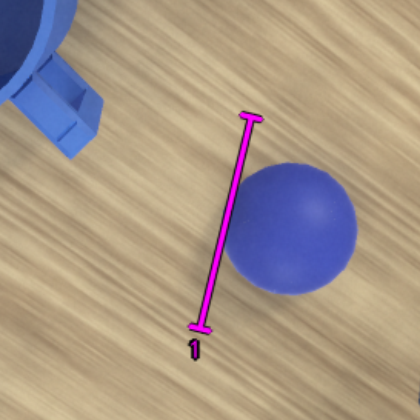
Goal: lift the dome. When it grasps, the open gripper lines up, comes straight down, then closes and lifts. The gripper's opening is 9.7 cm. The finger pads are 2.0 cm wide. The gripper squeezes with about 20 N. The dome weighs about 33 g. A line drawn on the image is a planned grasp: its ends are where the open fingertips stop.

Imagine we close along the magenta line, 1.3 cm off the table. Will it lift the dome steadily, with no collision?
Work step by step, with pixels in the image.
Open fingertips: (199, 328) and (251, 117)
Way in: clear.
The fingers overlap it by 0.9 cm from their tips.
They only catch its edge, so the first finger pushes it aside.
Answer: No
